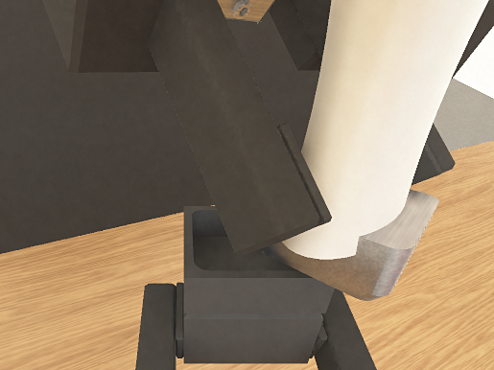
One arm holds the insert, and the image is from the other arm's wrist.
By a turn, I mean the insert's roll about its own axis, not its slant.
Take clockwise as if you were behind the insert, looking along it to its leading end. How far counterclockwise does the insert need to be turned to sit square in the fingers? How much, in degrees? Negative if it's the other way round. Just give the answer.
-12
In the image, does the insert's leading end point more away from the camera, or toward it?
away
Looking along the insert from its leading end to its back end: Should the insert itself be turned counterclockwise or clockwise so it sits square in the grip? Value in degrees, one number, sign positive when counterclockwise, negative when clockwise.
12
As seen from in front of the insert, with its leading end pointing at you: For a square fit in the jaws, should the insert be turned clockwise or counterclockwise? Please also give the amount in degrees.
12° counterclockwise
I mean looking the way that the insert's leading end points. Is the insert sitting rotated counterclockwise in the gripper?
yes
